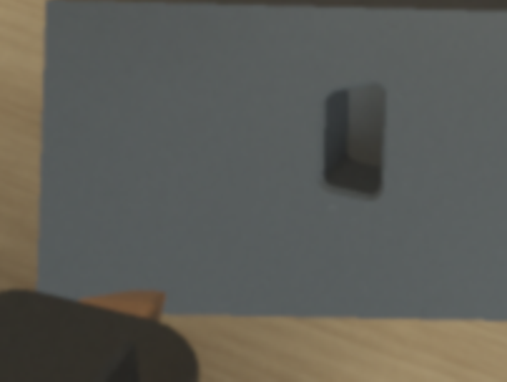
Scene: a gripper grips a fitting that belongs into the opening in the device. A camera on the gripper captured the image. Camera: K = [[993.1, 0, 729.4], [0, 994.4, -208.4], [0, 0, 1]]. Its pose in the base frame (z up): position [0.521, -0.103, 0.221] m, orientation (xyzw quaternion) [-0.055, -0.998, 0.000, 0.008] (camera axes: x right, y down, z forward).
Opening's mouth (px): [351, 140]
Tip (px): [144, 317]
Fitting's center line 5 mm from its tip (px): [109, 360]
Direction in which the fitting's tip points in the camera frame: [-0.01, -0.18, 0.98]
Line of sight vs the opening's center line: 27 deg
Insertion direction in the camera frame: [-0.02, 0.00, 1.00]
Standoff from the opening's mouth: 4.40 cm
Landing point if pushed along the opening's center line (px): [335, 140]
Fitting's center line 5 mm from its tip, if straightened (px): [109, 349]

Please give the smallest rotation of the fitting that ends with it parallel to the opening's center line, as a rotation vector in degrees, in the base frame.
[11, -2, 0]

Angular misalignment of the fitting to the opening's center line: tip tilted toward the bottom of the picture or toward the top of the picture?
Up

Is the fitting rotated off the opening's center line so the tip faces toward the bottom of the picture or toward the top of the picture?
Up

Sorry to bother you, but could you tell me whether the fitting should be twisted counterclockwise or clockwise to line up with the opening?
Counterclockwise

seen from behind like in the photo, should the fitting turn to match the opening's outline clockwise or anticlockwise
anticlockwise

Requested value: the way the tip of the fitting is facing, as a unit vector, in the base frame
[-0.03, -0.18, -0.98]
